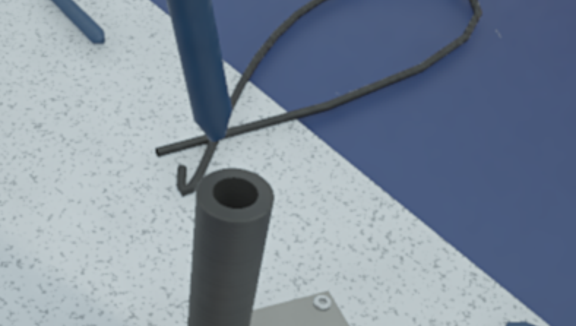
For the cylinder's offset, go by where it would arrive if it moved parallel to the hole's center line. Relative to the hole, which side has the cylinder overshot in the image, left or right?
Left

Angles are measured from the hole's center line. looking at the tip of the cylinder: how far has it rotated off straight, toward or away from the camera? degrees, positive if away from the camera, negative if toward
-13.6°

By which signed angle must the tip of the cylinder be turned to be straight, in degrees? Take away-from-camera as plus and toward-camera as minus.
+13.6°

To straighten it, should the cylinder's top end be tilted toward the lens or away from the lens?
Toward the lens, 13.6 degrees.

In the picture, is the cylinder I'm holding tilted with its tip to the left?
No

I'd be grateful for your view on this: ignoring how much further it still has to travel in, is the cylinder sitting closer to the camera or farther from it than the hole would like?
farther

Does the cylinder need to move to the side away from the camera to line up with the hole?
No

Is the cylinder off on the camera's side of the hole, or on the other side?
the other side
